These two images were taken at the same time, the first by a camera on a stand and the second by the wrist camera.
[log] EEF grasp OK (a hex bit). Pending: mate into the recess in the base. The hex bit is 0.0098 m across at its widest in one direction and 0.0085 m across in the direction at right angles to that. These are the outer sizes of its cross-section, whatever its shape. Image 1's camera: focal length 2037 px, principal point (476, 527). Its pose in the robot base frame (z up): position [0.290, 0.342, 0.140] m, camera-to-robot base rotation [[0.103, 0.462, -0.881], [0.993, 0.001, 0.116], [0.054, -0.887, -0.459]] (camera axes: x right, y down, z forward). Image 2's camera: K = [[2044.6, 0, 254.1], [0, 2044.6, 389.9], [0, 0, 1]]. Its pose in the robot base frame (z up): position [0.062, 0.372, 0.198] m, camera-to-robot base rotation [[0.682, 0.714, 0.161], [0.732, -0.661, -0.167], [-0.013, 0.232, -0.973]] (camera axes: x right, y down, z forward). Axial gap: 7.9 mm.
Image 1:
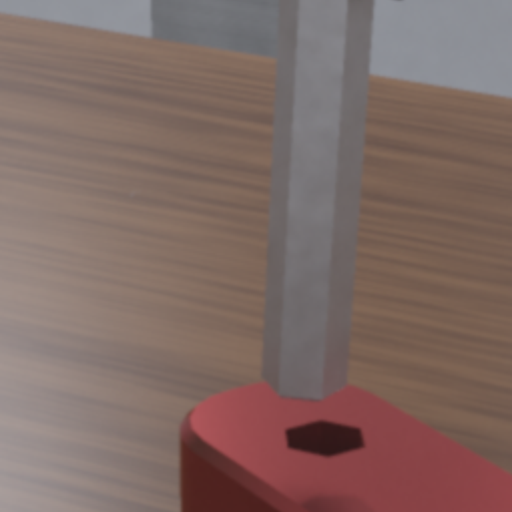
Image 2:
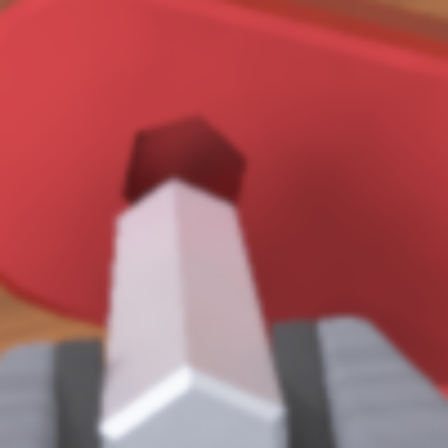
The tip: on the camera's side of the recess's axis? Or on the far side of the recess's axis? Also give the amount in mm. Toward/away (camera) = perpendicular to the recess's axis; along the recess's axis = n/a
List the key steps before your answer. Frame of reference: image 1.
Tip at (303, 385), recess at (324, 438)
Gap along the axis ≈ 7.9 mm
Pushed straight in, it lands at (302, 448)
Its miss has a component of 10.6 px towards the camera
Scale that way ≈ 3.63 px/mm
Offset = 10.6 / 3.63 = 2.9 mm
Answer: camera's side, 2.9 mm

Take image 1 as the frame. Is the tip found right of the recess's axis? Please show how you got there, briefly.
Tip at (303, 385), recess at (324, 438)
Gap along the axis ≈ 7.9 mm
Pushed straight in, it lands at (302, 448)
Its miss has a component of 21.9 px left
Scale that way ≈ 8.57 px/mm
Offset = 21.9 / 8.57 = 2.6 mm
Answer: no

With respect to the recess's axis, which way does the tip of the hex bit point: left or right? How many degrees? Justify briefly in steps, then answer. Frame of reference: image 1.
Tip at (303, 385)
30 mm back along its center line: (318, 135)
If it were straight, that would be at (308, 130)
The difference has a component of 10.9 px right
At about 9.33 px/mm, that's 10.9 / 9.33 = 1.2 mm
Its back end leans asin(1.2 / 30) = 2° that way, so its tip points left
Answer: left, 2°

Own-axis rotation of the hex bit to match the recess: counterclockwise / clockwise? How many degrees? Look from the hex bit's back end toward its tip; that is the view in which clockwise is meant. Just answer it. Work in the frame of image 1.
clockwise, 20°

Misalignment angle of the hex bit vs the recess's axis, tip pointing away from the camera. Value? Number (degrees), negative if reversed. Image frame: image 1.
3

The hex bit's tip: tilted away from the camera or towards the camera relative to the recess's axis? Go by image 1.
away
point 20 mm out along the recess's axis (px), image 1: (328, 278)
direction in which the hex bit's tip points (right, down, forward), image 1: [-0.10, 0.86, 0.50]
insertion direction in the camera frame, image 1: [-0.05, 0.89, 0.46]
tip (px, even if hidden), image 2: (179, 243)
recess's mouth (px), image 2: (184, 178)
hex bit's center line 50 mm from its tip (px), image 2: (193, 414)
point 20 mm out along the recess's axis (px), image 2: (170, 216)
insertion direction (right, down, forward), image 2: [0.01, -0.23, 0.97]
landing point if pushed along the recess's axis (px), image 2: (184, 227)

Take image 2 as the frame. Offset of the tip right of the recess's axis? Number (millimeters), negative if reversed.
0.0
